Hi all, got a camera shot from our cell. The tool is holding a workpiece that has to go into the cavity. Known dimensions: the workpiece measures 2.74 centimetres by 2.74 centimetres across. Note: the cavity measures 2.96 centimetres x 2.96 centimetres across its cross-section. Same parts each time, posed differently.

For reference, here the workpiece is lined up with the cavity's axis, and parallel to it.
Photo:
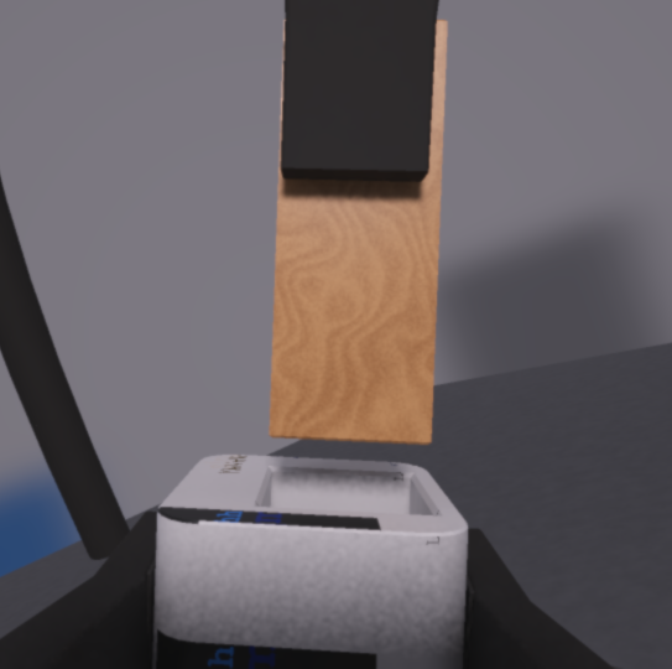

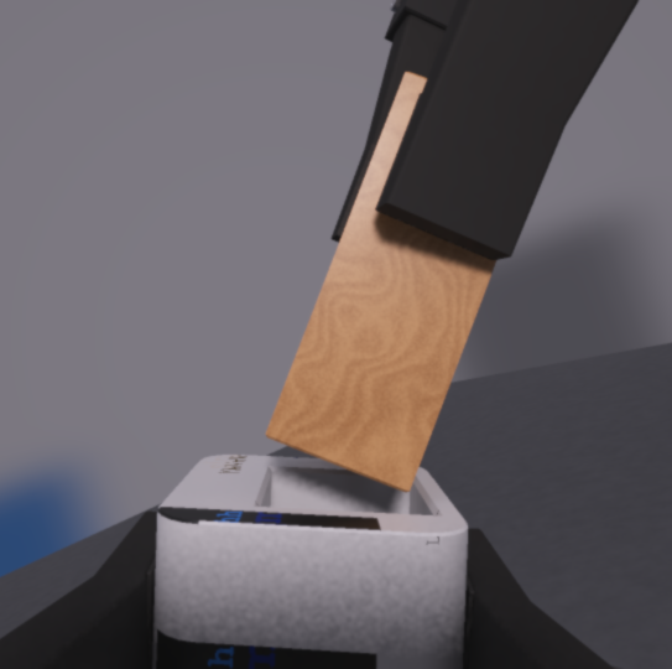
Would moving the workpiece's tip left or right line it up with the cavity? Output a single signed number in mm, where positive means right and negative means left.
+2.3

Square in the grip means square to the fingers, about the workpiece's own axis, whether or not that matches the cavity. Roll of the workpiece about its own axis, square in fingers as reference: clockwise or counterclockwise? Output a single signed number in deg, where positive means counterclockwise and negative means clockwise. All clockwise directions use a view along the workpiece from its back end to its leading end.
-10

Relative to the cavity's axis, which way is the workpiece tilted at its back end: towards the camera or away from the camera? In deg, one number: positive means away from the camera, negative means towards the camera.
+4
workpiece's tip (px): (333, 454)
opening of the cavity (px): (343, 487)
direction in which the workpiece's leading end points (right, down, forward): [-0.36, 0.93, -0.03]
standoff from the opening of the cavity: 5.2 mm

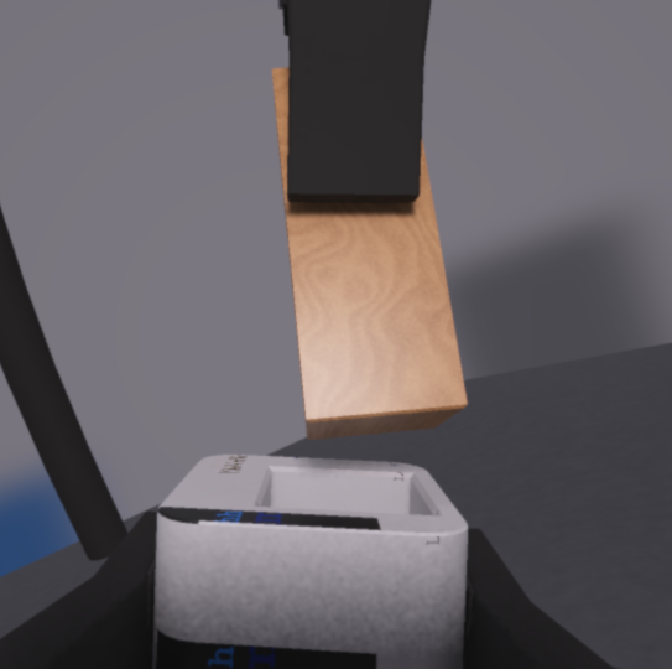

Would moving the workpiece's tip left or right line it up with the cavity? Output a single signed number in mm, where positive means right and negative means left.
-6.2

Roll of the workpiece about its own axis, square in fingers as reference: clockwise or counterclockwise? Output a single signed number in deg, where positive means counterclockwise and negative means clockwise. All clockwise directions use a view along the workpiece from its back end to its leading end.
+1

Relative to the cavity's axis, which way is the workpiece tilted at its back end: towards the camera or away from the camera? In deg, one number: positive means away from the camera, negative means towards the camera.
+16
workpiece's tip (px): (378, 425)
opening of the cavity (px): (343, 487)
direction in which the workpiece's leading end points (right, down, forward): [0.09, 0.96, -0.27]
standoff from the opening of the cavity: 12.2 mm

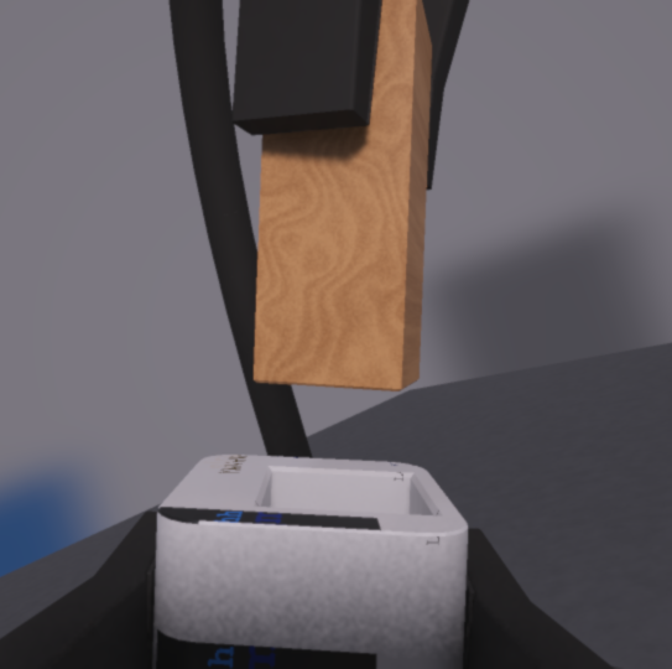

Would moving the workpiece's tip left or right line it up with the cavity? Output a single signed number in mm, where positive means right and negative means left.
+1.1

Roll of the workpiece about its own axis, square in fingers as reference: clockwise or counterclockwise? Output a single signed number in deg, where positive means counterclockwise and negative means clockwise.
+10

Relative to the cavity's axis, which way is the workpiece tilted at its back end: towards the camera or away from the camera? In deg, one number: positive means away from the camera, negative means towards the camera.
0
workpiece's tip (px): (341, 381)
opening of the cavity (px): (343, 487)
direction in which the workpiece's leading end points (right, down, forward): [-0.04, 1.00, 0.01]
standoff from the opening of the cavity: 19.7 mm

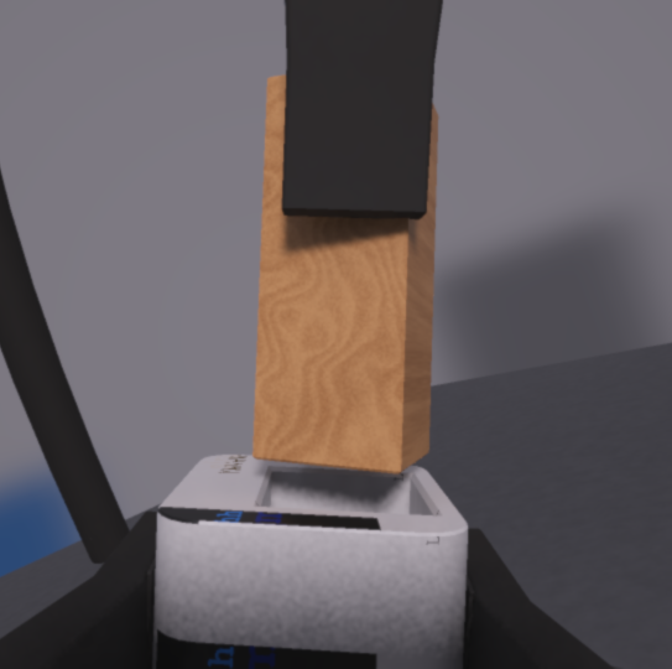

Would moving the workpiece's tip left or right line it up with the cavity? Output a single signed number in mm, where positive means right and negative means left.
-0.2

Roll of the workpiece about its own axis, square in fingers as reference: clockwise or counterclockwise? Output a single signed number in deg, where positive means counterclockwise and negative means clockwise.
-19

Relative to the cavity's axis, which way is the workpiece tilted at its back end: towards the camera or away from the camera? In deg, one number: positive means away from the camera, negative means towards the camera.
+3
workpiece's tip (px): (345, 456)
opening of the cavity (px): (343, 487)
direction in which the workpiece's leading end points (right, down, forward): [-0.04, 1.00, -0.04]
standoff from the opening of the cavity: 5.4 mm

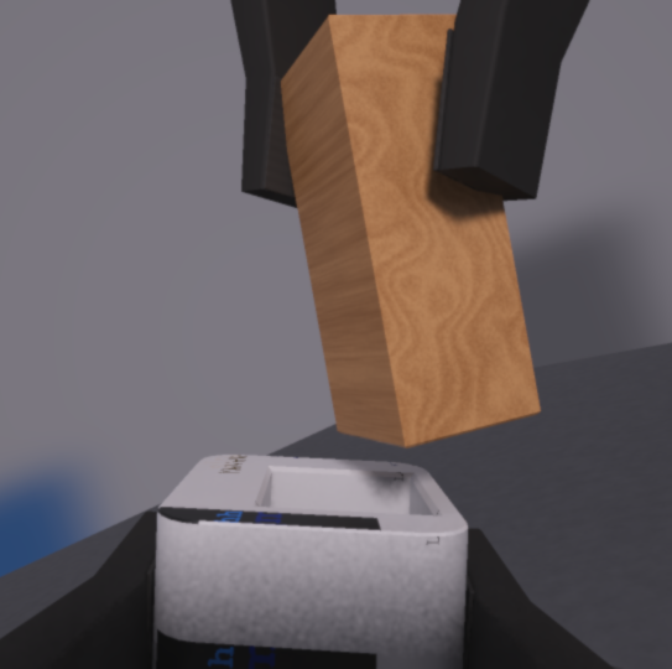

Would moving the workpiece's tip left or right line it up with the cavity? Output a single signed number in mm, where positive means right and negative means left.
-16.1

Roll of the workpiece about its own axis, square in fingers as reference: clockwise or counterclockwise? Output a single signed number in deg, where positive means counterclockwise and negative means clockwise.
-27
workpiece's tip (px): (432, 424)
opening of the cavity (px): (343, 487)
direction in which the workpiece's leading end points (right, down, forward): [0.18, 0.98, 0.00]
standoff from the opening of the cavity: 12.9 mm

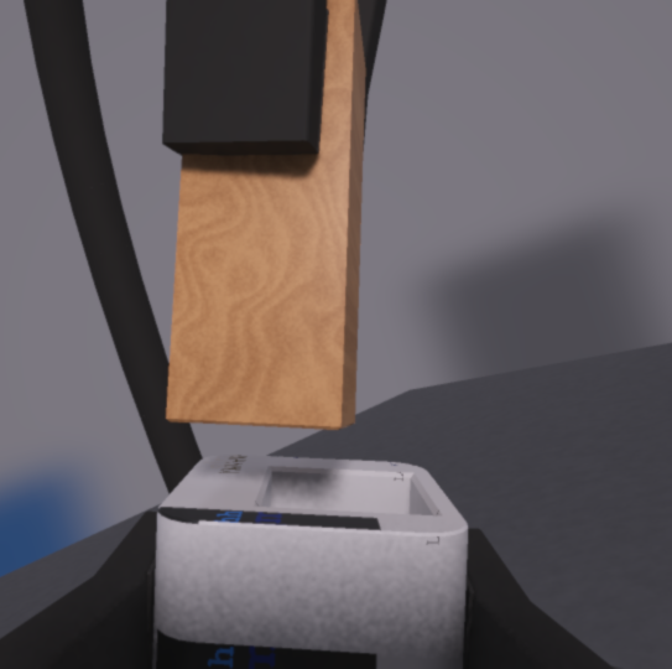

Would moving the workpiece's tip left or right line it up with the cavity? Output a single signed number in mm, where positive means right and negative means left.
+13.9

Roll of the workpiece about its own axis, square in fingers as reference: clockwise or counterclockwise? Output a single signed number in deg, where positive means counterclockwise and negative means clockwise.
+5

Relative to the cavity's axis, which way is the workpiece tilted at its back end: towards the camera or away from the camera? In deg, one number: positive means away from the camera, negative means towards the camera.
+7
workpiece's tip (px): (269, 423)
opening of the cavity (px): (343, 487)
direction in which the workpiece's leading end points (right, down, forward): [-0.04, 0.99, -0.10]
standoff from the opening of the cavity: 13.5 mm

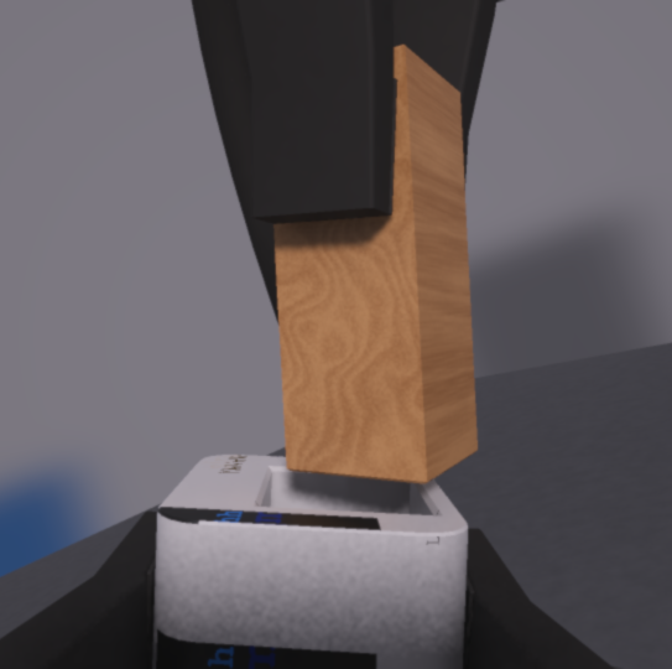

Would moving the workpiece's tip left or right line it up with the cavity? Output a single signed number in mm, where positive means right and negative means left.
-7.7

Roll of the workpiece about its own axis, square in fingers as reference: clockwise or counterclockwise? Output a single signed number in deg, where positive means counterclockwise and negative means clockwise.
0
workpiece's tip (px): (385, 461)
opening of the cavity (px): (343, 487)
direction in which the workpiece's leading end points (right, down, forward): [0.05, 1.00, 0.01]
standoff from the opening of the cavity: 5.1 mm
